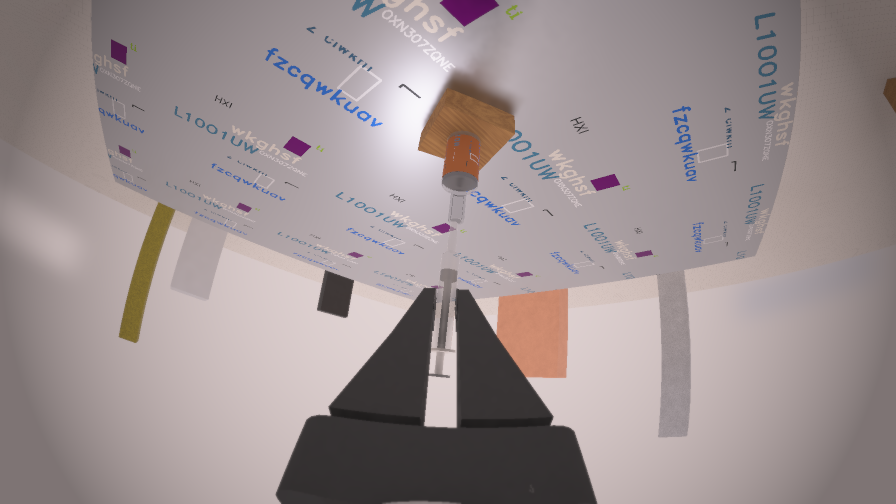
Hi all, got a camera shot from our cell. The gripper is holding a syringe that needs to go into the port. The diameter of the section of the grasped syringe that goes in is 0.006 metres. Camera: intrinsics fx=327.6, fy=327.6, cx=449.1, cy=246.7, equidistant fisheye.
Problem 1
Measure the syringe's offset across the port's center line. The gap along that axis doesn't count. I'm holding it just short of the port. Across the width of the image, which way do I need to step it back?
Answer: To the right.
